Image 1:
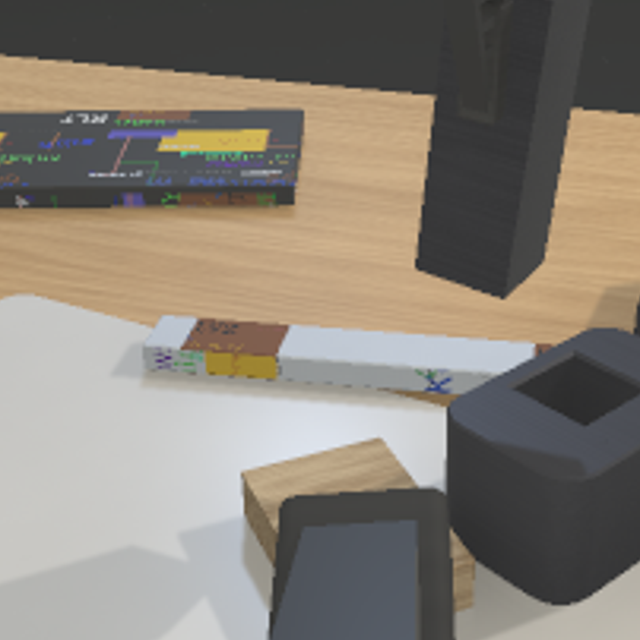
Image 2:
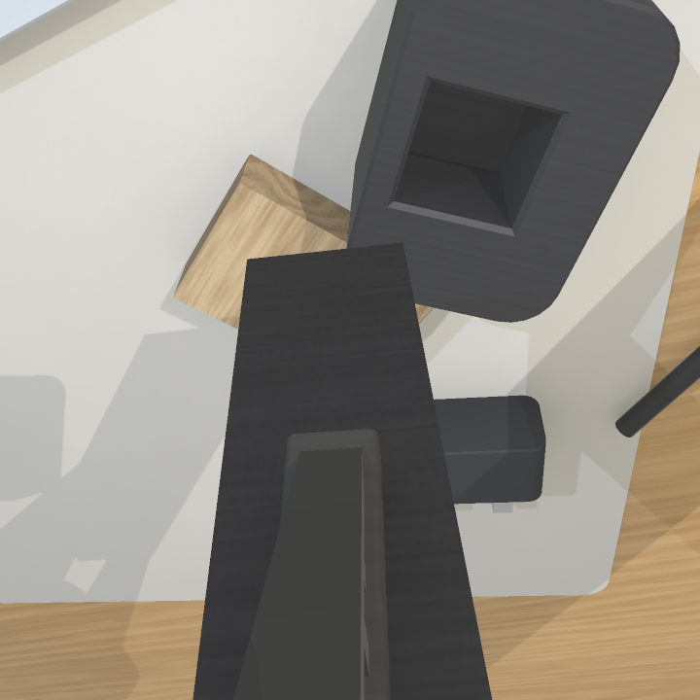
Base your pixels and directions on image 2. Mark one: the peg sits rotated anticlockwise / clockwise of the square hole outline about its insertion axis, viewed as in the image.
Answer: anticlockwise
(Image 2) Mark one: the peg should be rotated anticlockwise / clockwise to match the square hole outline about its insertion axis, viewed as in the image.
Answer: clockwise
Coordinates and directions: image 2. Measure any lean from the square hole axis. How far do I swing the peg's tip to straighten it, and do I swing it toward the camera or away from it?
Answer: 1.9°, toward the camera
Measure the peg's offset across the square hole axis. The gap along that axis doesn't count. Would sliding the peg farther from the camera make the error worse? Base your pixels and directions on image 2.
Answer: Yes
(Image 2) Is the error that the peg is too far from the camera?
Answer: Yes
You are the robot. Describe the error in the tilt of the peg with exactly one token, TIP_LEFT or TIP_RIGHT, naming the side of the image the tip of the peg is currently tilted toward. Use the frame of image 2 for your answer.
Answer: TIP_LEFT
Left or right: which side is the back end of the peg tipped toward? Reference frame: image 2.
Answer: Right
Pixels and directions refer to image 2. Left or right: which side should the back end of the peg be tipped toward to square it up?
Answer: Left
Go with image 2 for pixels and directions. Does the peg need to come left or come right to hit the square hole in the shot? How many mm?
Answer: Right, 24.1 mm
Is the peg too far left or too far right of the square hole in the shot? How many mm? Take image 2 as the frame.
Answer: Left, 24.1 mm
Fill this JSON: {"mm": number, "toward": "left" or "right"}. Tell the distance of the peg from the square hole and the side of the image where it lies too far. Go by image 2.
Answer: {"mm": 24.1, "toward": "left"}
